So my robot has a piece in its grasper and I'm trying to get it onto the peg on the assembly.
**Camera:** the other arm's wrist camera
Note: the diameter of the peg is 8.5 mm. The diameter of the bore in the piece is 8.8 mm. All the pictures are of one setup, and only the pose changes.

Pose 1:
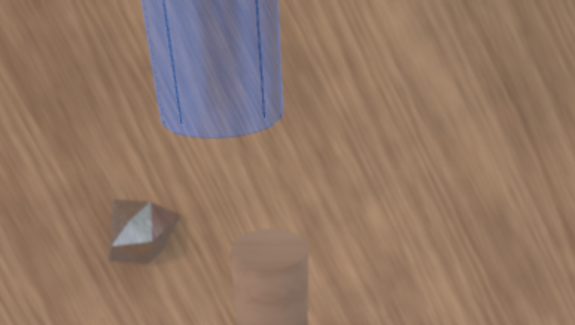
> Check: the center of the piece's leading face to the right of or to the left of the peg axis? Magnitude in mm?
4 mm left
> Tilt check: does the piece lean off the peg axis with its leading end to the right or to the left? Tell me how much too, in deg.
2° right
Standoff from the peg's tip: 12 mm

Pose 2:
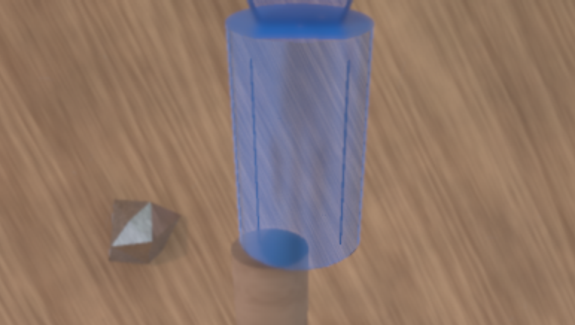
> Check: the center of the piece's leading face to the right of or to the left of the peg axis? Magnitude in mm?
3 mm right
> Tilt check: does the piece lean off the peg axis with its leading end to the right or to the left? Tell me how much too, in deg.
0°
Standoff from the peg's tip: 2 mm

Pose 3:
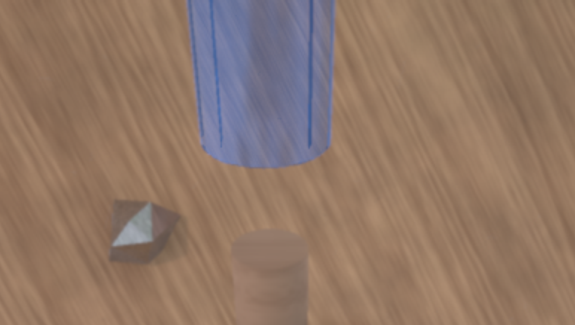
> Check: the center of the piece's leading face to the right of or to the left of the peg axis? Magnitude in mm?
0 mm
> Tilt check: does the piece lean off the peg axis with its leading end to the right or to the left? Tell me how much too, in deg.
0°
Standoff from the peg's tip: 12 mm

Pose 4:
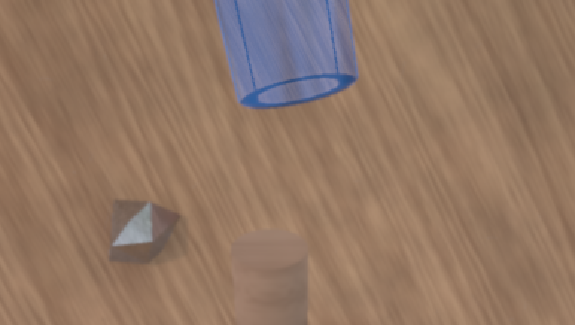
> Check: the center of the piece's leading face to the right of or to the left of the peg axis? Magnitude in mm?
3 mm right
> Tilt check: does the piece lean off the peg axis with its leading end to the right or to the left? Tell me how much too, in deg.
11° right
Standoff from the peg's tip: 15 mm

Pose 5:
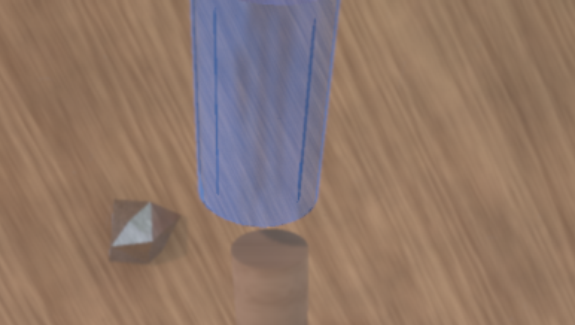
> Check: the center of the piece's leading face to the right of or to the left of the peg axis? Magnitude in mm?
1 mm left
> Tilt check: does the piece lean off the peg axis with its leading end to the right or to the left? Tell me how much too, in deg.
4° left
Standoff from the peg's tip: 6 mm
